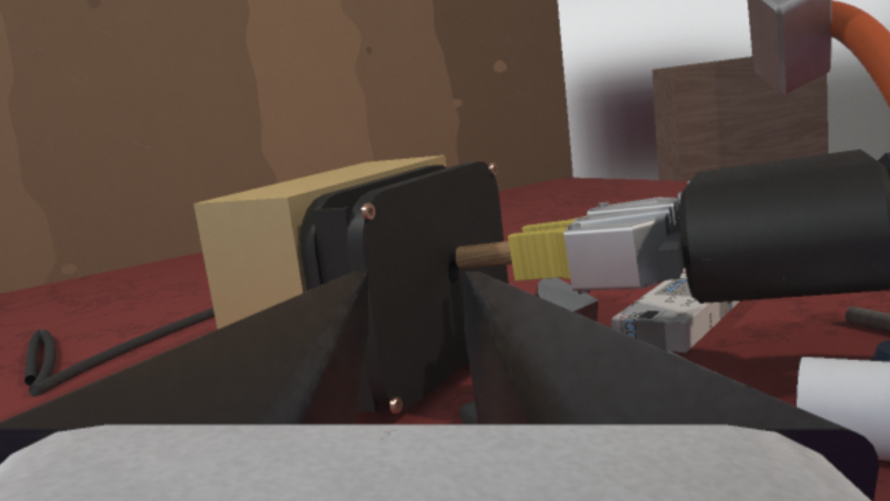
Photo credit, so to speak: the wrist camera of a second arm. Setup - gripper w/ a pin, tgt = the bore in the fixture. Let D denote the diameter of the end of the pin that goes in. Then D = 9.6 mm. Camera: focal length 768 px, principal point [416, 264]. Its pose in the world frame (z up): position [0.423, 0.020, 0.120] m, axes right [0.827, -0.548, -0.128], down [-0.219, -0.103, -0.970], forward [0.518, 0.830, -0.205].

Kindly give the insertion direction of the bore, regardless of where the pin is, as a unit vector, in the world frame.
[-0.45, 0.89, 0.00]
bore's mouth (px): [453, 271]
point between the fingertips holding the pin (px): [520, 252]
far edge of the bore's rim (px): [458, 271]
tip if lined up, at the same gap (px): [460, 271]
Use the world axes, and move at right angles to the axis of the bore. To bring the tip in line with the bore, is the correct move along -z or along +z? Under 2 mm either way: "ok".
-z
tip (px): [460, 258]
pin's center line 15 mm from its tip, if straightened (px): [492, 257]
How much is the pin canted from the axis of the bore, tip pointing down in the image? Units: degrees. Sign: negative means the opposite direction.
+5.1
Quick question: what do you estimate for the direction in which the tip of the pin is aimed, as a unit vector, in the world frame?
[-0.54, 0.84, -0.07]
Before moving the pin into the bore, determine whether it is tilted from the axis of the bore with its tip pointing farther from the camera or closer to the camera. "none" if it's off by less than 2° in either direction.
closer
